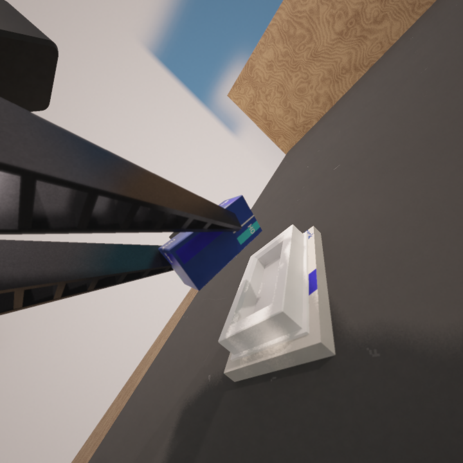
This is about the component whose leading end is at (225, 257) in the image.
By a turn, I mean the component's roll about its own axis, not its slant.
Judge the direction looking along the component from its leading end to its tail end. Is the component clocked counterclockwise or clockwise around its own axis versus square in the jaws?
counterclockwise
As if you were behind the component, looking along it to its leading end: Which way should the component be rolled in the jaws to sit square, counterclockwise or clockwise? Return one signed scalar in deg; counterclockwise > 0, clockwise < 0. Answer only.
30
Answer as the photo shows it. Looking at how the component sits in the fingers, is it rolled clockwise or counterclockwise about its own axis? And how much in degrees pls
30° clockwise
